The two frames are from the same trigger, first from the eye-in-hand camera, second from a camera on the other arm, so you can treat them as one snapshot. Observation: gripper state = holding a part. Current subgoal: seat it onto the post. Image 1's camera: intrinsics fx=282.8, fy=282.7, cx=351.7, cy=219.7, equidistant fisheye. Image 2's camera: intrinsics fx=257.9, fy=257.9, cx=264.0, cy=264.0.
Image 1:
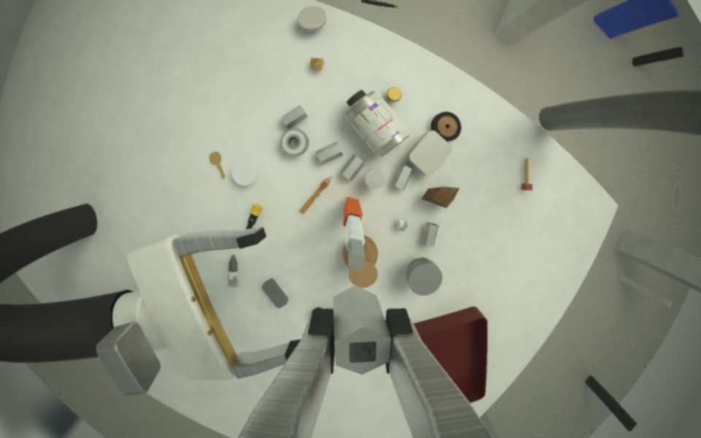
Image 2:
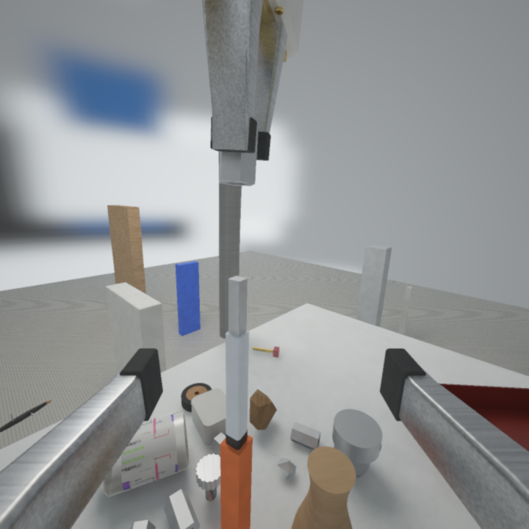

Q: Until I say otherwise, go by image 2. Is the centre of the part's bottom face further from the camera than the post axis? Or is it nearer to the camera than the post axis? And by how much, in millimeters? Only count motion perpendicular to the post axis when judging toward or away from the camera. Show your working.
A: Image 2: leading end at (236, 183), post at (237, 278)
Image 1: leading end at (354, 306), post at (356, 262)
Let g be the gap along the axis, d the offset away from image 2's camera, and s the offset to the right in image 2
s ≈ -1.2 mm
In image 2 it looks 56.9 mm out along the axis: 0.96 g + 0.29 d = 56.9
In image 1 it looks -2.8 mm across the axis (right is positive): 0.96 d + 0.28 s = -2.8
Solving: g = 60.0 mm, d = -2.6 mm
Answer: nearer, 2.6 mm
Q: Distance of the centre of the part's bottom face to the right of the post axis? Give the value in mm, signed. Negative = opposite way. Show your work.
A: Leading end at (236, 183), post at (237, 278)
Gap along the axis ≈ 60.2 mm
Pushed straight on, it lands at (236, 279)
Its miss has a component of 1.8 px to the left
Scale that way ≈ 1.52 px/mm
Offset = 1.8 / 1.52 = 1.2 mm
Answer: -1.2
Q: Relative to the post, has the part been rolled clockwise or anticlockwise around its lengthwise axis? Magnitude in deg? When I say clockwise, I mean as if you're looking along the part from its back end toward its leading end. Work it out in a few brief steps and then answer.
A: Across its leading end, its midline runs from (220, 183) to (254, 184)
Matched to the post, that would run from (222, 184) to (252, 183)
So it's rolled about 15° anticlockwise
Answer: anticlockwise, 15 degrees
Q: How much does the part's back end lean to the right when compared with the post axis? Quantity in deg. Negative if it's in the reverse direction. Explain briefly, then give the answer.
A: Leading end at (236, 183)
10 mm back along its center line: (237, 166)
If it were straight, that would be at (236, 166)
The difference has a component of 0.5 px to the right
At about 1.7 px/mm, that's 0.5 / 1.7 = 0.3 mm
Its back end leans asin(0.3 / 10) = 2° that way, so its leading end points to the left
Answer: 2
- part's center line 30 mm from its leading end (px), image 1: (361, 345)
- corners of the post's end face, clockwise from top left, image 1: (351, 253), (365, 257), (361, 270), (348, 266)
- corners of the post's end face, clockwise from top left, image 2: (227, 278), (236, 275), (247, 278), (239, 281)
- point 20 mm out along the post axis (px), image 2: (238, 249)
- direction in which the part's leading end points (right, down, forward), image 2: [-0.06, 0.98, 0.18]
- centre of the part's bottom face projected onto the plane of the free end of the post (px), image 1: (352, 261)
